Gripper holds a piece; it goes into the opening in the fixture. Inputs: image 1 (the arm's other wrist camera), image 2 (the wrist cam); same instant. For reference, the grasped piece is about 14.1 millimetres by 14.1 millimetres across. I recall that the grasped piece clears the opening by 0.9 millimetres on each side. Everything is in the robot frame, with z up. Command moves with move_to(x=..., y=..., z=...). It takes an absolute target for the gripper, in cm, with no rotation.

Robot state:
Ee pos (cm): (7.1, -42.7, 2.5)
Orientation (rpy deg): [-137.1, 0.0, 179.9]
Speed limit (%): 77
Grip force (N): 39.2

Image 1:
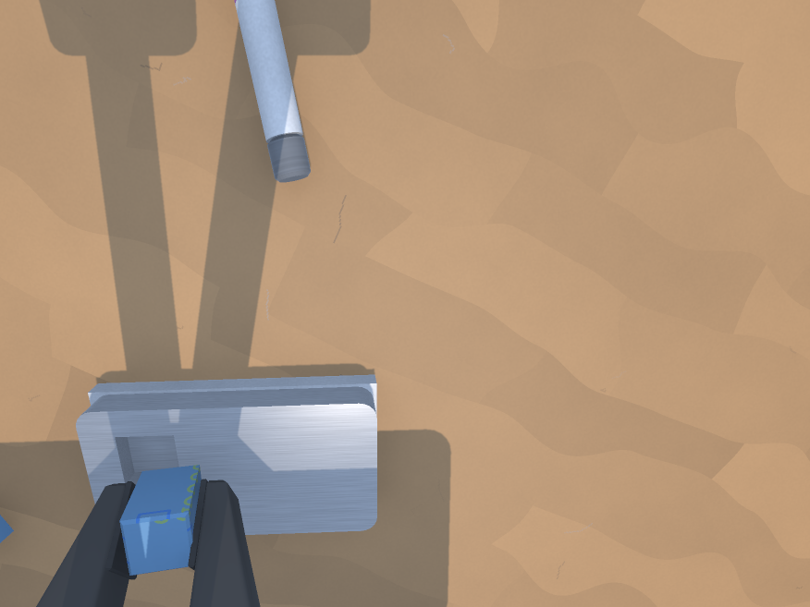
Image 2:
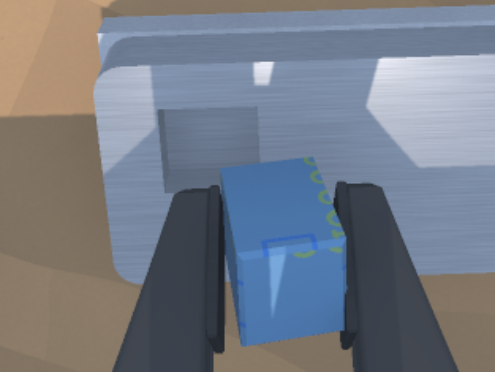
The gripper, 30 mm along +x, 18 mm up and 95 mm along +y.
move_to(x=10.1, y=-33.2, z=4.3)
